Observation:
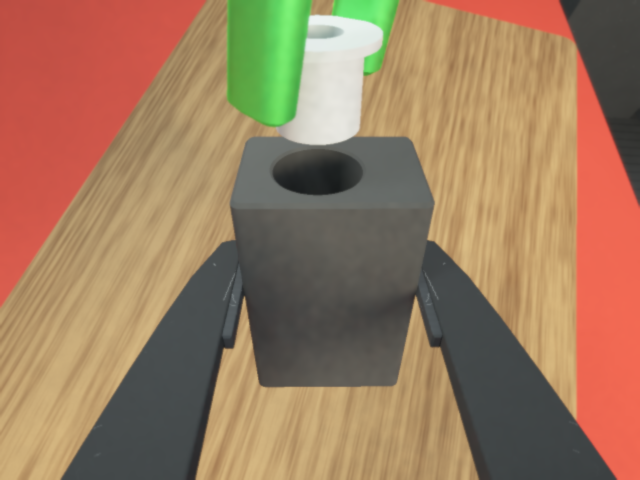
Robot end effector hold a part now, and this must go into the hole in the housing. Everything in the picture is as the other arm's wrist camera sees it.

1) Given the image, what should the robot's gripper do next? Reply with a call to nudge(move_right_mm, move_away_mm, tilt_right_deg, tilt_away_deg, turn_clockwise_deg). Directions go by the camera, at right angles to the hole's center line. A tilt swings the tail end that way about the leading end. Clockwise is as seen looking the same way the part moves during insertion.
nudge(0.0, 0.0, 0, 0, 0)
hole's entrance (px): [317, 168]
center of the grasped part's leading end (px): [317, 124]
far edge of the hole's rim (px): [317, 146]
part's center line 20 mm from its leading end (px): [317, 34]
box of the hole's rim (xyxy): [272, 146, 363, 193]
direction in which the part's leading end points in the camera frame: [0.00, 0.77, 0.64]
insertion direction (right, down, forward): [0.00, 0.77, 0.64]
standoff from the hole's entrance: 12 mm
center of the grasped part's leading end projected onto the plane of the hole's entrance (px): [317, 168]
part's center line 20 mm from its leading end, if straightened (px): [317, 34]
